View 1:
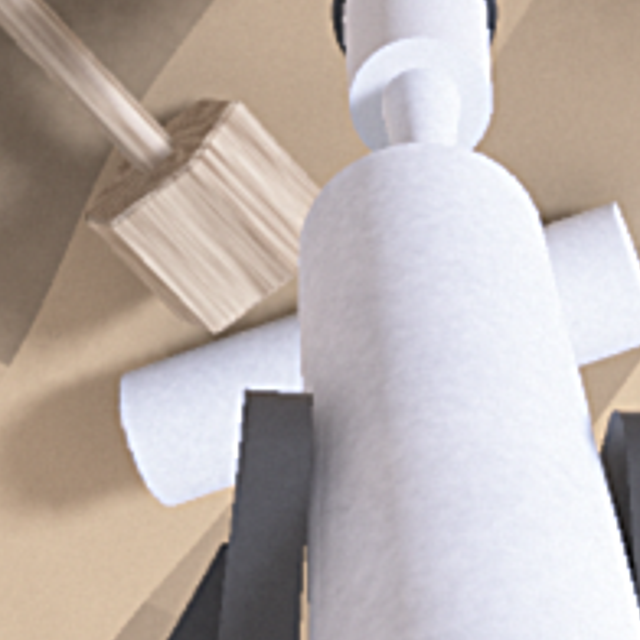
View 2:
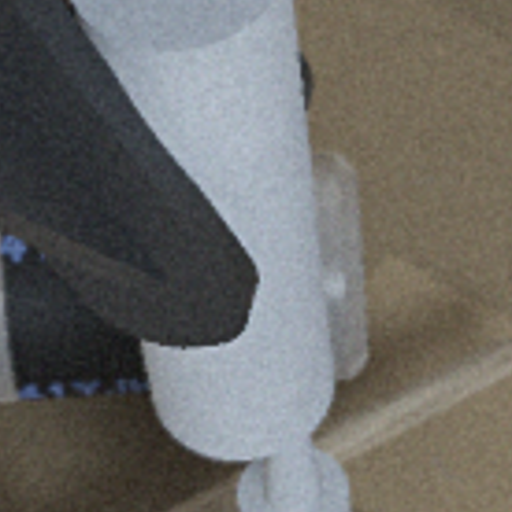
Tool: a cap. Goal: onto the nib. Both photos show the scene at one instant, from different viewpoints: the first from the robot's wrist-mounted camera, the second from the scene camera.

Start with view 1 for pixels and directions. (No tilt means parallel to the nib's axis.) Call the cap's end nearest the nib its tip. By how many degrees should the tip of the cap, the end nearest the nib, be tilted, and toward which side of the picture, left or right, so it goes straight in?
2.1° to the right

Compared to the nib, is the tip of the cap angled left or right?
Left.

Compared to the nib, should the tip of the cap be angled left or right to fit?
Right.

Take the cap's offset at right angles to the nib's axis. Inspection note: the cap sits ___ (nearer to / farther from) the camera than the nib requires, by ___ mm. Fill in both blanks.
Farther from, 3.1 mm

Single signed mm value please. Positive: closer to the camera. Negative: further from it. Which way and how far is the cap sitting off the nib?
-3.1
